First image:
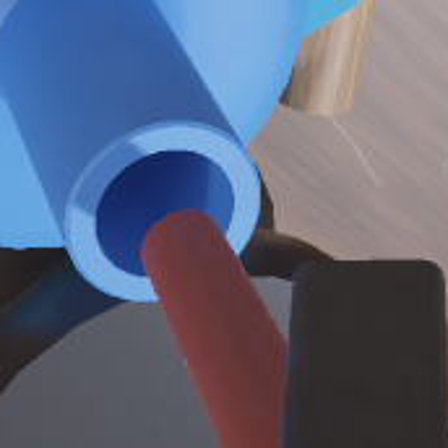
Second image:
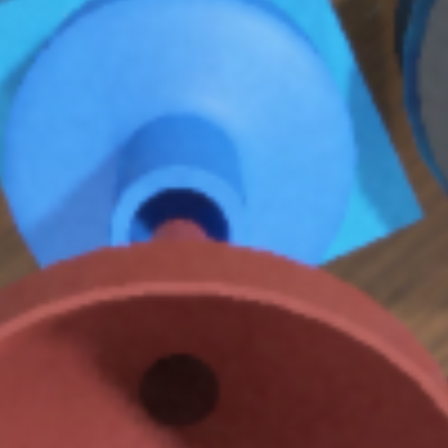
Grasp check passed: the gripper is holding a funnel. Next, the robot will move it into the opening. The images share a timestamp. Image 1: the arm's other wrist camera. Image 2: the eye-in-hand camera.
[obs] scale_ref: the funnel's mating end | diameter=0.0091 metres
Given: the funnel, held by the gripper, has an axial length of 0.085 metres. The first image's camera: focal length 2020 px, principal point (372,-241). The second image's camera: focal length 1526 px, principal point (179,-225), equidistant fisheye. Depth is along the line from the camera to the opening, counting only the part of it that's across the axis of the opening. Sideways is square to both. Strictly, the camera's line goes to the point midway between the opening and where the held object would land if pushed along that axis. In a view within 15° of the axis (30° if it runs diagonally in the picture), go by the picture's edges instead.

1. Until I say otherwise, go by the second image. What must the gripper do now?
It's lined up and straight, so slide it straight in.
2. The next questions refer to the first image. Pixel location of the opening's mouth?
(165,214)
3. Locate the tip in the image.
(181,247)
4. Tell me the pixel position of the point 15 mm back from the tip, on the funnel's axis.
(231,343)
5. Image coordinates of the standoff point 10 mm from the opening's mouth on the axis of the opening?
(195,273)
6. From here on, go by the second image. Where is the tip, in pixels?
(179,248)
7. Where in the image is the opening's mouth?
(179,235)
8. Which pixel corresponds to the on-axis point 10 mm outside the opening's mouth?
(179,258)
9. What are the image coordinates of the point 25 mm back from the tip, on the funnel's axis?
(179,313)
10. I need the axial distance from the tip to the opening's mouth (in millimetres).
6
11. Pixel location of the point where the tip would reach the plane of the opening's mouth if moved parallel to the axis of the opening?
(179,235)
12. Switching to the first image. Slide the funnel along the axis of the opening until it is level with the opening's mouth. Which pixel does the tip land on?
(165,214)
